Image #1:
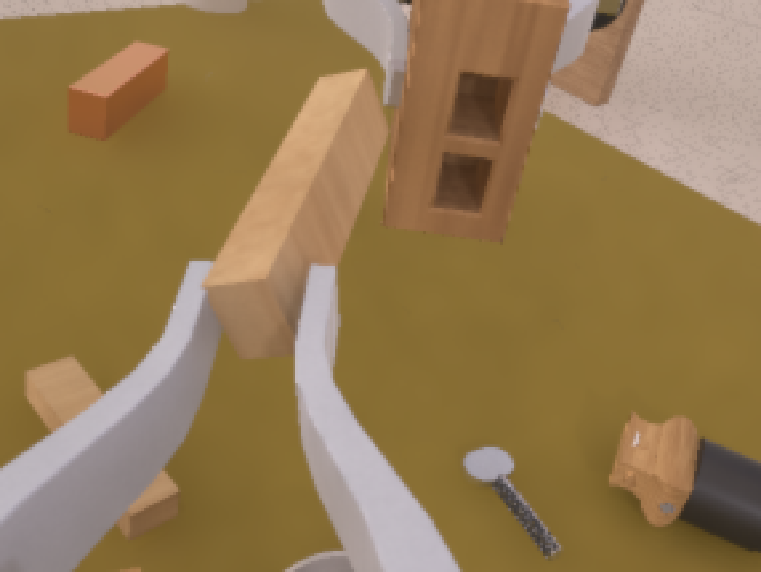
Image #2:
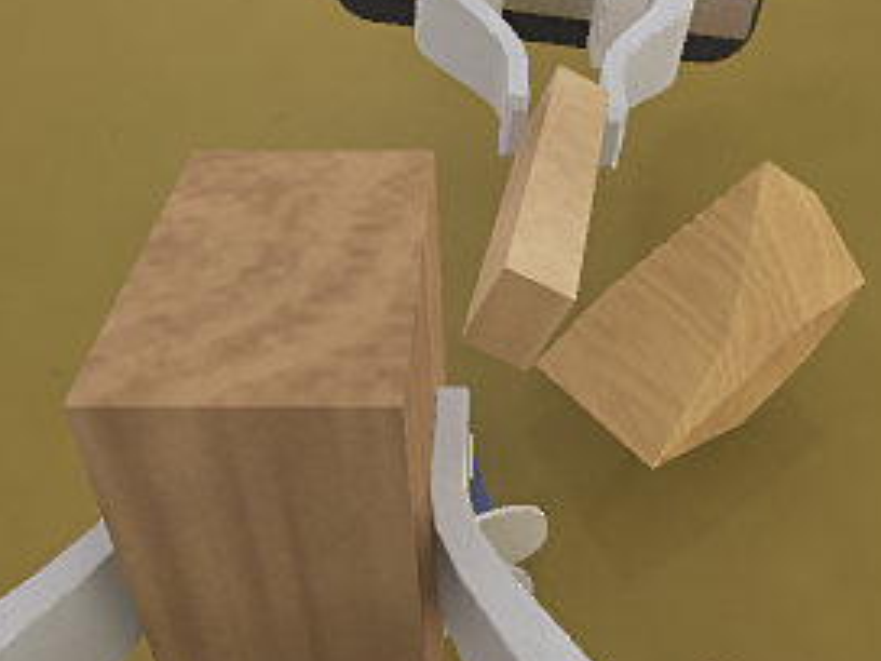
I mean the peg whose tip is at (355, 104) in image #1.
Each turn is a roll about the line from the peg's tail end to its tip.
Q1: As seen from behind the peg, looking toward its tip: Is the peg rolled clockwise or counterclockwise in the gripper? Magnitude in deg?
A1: counterclockwise, 18°
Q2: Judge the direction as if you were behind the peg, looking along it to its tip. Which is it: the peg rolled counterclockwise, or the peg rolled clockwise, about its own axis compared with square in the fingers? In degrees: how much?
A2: counterclockwise, 18°
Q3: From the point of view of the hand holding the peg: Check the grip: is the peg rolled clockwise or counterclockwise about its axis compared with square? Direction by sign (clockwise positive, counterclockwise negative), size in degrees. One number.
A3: -18
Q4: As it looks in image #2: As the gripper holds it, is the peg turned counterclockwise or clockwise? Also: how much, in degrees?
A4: clockwise, 18°
